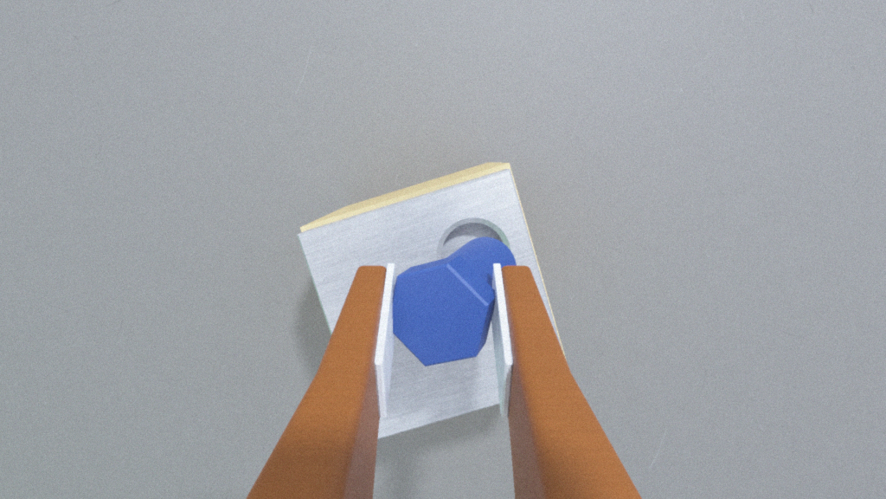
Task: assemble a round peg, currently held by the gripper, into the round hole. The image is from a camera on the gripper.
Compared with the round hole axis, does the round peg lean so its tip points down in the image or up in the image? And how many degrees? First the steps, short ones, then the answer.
Tip at (485, 267)
30 mm back along its center line: (454, 298)
If it were straight, that would be at (495, 291)
The difference has a component of 8.5 px down in the image
At about 4.38 px/mm, that's 8.5 / 4.38 = 1.9 mm
Its back end leans asin(1.9 / 30) = 4° that way, so its tip points up in the image
=> 4 degrees up
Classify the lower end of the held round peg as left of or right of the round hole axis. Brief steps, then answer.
Tip at (485, 267), round hole at (473, 254)
Gap along the axis ≈ 12.7 mm
Pushed straight in, it lands at (482, 260)
Its miss has a component of 9.3 px right
Scale that way ≈ 3.42 px/mm
Offset = 9.3 / 3.42 = 2.7 mm
=> Right
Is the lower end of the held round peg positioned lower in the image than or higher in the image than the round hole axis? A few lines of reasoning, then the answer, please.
Tip at (485, 267), round hole at (473, 254)
Gap along the axis ≈ 12.7 mm
Pushed straight in, it lands at (482, 260)
Its miss has a component of 5.1 px down in the image
Scale that way ≈ 3.38 px/mm
Offset = 5.1 / 3.38 = 1.5 mm
=> Lower
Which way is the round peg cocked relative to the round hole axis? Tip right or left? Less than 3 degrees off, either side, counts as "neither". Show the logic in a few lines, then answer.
Tip at (485, 267)
30 mm back along its center line: (454, 298)
If it were straight, that would be at (495, 291)
The difference has a component of 40.4 px left
At about 4.46 px/mm, that's 40.4 / 4.46 = 9.1 mm
Its back end leans asin(9.1 / 30) = 18° that way, so its tip points right
=> Right
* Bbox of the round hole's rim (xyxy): [441, 223, 505, 286]
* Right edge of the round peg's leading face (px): (516, 269)
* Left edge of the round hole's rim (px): (441, 254)
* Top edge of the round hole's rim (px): (473, 223)
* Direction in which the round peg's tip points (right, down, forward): [0.30, -0.19, 0.93]
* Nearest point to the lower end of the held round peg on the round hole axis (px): (475, 262)
